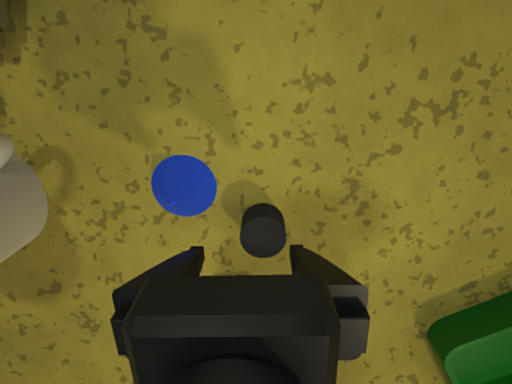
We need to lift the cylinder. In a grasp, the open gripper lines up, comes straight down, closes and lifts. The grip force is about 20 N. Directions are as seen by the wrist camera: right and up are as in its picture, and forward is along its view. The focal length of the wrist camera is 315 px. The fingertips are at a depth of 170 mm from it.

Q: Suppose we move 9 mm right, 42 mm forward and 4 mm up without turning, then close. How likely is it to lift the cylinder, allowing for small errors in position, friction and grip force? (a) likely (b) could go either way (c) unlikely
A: b

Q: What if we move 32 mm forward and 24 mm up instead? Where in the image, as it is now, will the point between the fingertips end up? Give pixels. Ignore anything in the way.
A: (248, 204)

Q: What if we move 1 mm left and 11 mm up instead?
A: (244, 231)
